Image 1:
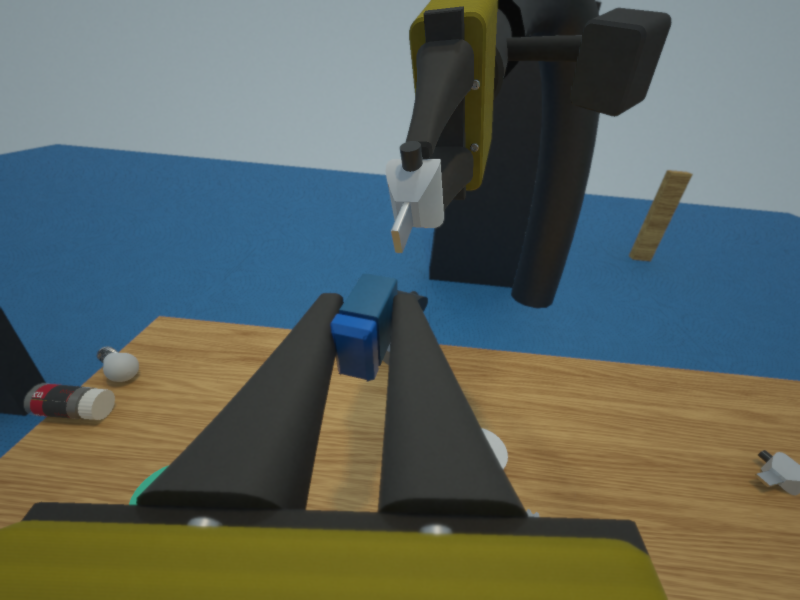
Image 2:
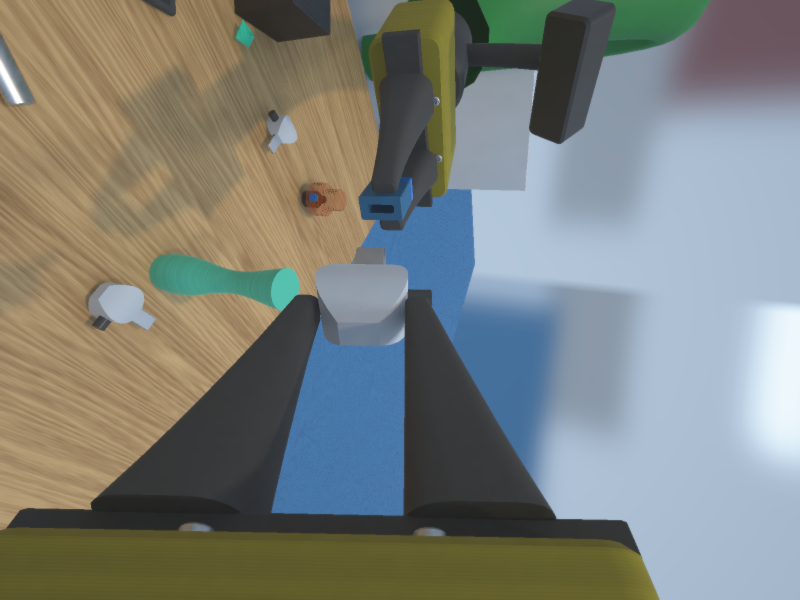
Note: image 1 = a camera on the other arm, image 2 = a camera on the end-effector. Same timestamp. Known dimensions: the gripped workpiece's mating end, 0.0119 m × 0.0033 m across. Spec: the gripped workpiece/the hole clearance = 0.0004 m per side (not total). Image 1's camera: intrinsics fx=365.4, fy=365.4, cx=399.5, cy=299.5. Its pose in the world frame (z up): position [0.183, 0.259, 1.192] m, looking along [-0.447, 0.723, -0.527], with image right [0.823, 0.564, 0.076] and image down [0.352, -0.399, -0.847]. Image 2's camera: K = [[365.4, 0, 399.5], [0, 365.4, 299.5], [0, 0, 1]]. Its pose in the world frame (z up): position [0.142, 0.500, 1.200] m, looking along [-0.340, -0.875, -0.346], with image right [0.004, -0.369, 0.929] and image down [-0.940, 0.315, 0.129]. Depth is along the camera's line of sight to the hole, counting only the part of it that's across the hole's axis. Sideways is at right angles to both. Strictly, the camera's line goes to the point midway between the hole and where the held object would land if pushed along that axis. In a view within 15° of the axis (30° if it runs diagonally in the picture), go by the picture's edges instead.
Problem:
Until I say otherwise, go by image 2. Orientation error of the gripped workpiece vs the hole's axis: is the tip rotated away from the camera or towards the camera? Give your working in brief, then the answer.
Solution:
If it were straight, the gripped workpiece would be seen about 36° from end-on
It's seen about 31° from end-on
Its rear end leans 36 - 31 = 5° towards the camera, so its tip points away from the camera
So: away
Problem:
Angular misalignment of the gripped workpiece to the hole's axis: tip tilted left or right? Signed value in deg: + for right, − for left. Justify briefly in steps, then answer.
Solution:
Tip at (371,250)
30 mm back along its center line: (364,297)
If it were straight, that would be at (346,296)
The difference has a component of 15.8 px right
At about 2.99 px/mm, that's 15.8 / 2.99 = 5.3 mm
Its rear end leans asin(5.3 / 30) = 10° that way, so its tip points left
So: -10
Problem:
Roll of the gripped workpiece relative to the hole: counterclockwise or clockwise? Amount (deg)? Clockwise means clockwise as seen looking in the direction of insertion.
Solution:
clockwise, 5°
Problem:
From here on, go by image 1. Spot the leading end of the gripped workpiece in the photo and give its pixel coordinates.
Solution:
(396,242)
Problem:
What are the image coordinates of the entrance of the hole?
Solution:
(380,300)
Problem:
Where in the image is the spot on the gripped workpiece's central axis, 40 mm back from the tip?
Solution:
(420,184)
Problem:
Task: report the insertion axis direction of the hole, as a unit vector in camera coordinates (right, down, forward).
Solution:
[-0.27, 0.60, -0.75]
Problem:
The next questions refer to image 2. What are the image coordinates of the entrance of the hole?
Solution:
(380,208)
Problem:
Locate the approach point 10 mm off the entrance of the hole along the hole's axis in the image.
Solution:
(374,218)
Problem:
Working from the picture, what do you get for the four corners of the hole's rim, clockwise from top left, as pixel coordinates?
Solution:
(366,204), (393,204), (394,213), (367,212)
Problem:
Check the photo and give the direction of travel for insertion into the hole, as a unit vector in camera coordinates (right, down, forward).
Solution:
[0.22, -0.61, 0.76]
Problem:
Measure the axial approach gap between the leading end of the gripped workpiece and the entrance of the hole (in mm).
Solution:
31.1 mm
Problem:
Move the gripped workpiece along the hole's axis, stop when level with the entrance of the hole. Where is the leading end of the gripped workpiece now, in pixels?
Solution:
(389,216)
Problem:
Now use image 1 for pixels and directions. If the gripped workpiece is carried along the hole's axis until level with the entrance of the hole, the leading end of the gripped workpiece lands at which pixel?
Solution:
(370,288)
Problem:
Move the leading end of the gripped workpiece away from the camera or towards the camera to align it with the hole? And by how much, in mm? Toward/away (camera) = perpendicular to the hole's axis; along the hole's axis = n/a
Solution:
away, 2.3 mm
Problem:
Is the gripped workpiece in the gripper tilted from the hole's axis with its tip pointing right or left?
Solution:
right
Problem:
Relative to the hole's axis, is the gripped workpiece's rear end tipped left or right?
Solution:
left
